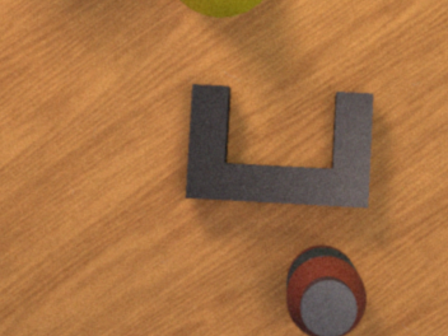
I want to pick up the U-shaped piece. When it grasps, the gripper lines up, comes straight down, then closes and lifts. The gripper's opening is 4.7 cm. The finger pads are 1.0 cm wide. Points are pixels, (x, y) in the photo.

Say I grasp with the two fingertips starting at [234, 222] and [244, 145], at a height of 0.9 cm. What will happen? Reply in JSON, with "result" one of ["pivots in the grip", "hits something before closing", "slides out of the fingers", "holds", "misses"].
{"result": "holds"}
